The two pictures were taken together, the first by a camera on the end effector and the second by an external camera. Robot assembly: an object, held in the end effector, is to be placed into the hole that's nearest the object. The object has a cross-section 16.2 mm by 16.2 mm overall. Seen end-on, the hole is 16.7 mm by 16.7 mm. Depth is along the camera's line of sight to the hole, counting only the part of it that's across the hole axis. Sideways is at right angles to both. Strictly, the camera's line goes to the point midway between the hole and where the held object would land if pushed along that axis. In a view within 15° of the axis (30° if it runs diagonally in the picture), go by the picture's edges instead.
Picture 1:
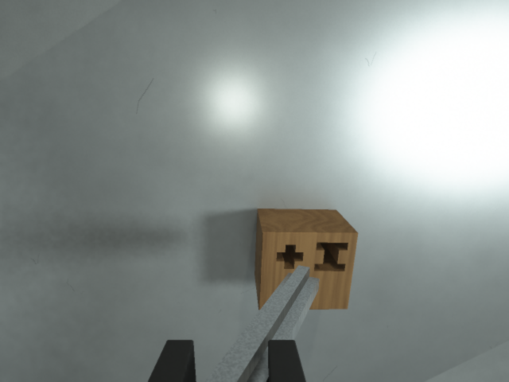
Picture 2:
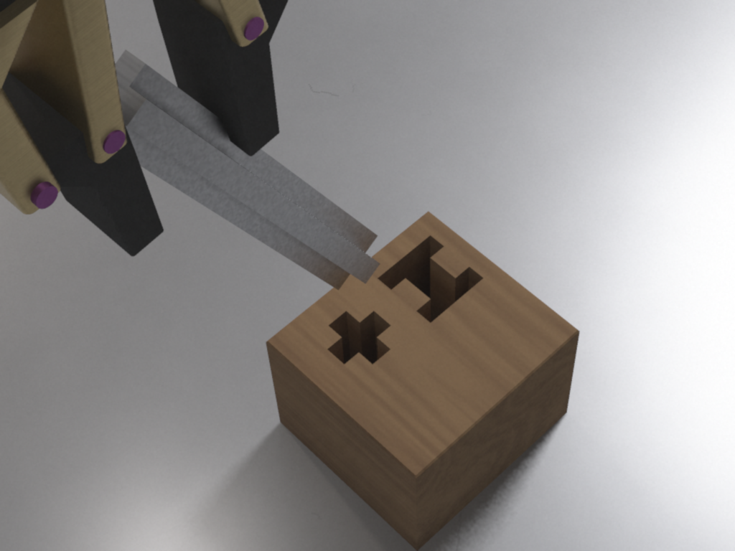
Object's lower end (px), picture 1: (303, 280)
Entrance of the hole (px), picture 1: (289, 256)
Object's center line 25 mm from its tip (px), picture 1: (289, 303)
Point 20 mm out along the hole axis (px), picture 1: (296, 274)
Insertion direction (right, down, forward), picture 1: [-0.06, -0.28, 0.96]
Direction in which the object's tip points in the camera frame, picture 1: [0.40, -0.14, 0.91]
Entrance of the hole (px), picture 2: (359, 337)
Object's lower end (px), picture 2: (349, 256)
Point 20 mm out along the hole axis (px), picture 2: (355, 294)
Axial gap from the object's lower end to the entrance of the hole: 31.7 mm
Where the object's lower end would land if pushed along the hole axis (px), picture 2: (355, 327)
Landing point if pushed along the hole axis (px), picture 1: (292, 252)

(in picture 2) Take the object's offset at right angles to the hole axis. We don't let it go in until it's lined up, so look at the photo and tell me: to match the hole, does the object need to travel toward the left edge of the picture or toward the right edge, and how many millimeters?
Toward the right edge, 0.8 mm

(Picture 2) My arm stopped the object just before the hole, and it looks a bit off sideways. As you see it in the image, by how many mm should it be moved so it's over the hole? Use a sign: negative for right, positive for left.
-0.8 mm

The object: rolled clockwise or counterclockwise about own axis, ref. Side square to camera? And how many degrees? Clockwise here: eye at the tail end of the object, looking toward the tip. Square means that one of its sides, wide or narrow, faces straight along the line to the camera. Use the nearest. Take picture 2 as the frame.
2° clockwise

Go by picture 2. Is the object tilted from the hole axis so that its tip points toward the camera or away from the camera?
Away

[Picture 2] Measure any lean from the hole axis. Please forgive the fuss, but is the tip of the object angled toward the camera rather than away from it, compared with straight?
No

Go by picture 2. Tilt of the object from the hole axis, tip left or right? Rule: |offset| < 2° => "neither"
Right

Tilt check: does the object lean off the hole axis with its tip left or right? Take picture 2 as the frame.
Right

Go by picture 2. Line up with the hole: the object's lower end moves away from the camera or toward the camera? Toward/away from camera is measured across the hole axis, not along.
Toward

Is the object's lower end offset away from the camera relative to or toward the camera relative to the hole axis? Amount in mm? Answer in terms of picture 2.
3.2 mm away

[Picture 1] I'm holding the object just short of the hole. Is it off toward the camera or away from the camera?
It's off toward the camera.
